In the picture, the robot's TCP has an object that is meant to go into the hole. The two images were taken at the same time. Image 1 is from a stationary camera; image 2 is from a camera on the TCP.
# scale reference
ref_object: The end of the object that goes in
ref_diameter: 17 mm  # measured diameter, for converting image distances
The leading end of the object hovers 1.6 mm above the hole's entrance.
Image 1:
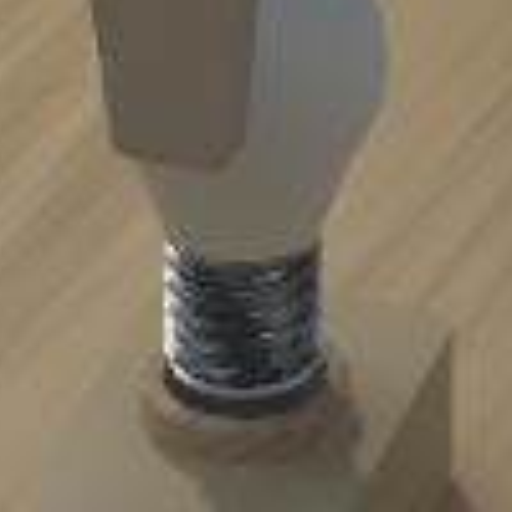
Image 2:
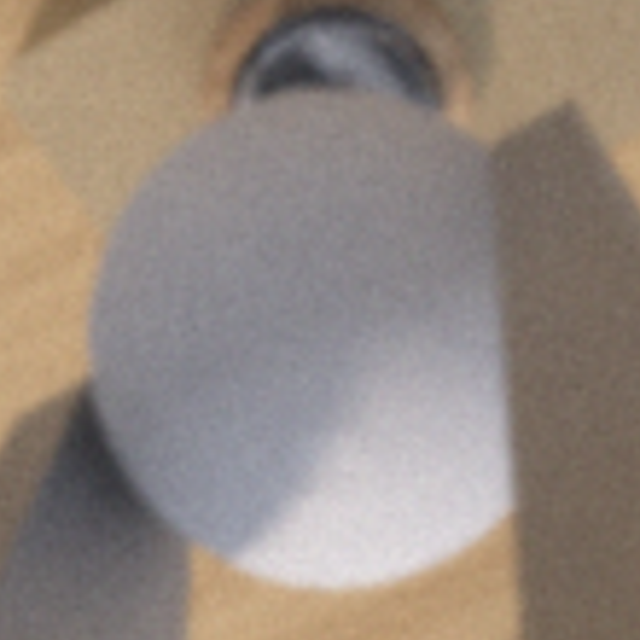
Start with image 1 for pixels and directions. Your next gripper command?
It's lined up and straight, so push it straight in.
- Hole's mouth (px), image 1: x=245, y=373
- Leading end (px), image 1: x=243, y=360
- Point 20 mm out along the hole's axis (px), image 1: x=244, y=208
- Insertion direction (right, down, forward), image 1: [0.00, 0.94, 0.35]
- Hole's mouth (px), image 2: x=336, y=107
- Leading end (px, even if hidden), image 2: x=339, y=114
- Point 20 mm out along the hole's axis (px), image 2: x=333, y=209
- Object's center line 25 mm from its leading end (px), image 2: x=334, y=251
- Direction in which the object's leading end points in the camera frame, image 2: [0.03, -0.29, 0.96]
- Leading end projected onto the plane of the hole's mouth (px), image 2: x=339, y=106
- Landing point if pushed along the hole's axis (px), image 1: x=243, y=374
